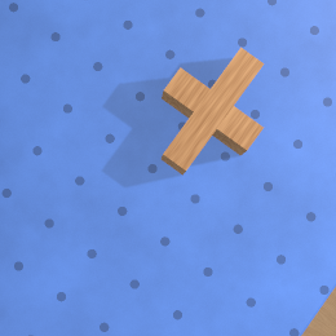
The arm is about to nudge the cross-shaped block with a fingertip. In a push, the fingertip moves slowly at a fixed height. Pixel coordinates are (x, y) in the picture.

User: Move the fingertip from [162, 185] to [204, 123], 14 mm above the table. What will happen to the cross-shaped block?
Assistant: It slides along with almost no turn.
